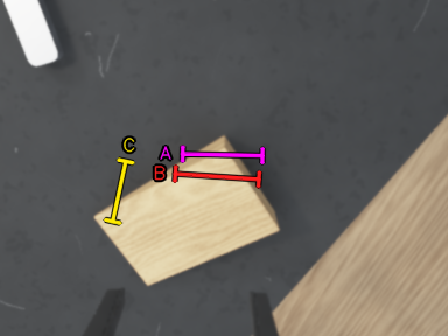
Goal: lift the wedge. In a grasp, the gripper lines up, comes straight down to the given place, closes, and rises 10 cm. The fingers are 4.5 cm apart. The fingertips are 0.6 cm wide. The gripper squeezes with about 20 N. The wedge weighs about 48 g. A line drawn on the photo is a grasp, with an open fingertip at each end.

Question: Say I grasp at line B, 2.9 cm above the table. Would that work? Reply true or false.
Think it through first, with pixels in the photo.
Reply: Open fingertips: [175, 173] and [258, 179]
Way in: clear.
Between the pads: nothing. They close 0.4 cm short of it.
Answer: false
